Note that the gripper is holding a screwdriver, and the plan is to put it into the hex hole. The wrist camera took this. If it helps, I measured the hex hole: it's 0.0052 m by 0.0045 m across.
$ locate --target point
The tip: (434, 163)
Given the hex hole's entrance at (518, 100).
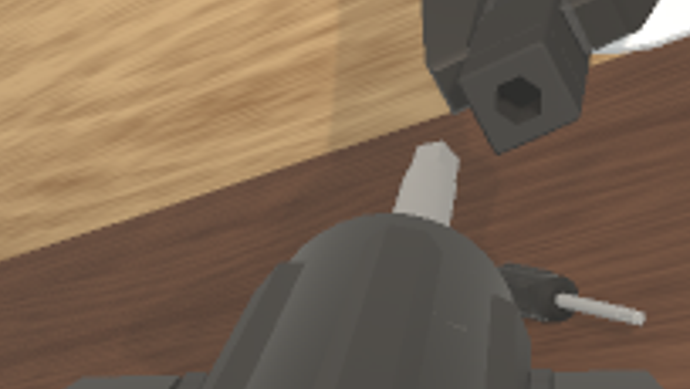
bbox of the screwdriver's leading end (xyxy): [411, 140, 458, 186]
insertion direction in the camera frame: [0.07, -0.32, 0.94]
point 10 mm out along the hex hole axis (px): (509, 134)
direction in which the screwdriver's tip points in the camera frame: [-0.02, -0.17, 0.99]
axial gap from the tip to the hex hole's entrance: 8.8 mm
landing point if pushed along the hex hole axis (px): (446, 132)
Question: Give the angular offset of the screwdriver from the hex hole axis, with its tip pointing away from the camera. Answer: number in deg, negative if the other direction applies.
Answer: 10
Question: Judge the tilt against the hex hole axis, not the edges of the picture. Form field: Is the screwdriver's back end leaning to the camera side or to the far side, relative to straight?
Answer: The back end leans 10° to the camera side.
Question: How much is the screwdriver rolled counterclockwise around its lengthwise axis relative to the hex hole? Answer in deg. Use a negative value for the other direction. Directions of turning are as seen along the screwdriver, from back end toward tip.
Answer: -14
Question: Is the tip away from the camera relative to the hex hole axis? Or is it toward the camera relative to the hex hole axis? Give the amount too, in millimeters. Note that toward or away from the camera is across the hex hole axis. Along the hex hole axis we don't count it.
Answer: away, 5.7 mm
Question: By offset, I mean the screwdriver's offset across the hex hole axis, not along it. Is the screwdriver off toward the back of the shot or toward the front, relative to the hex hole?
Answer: Toward the back
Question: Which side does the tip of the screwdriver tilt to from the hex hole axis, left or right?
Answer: left
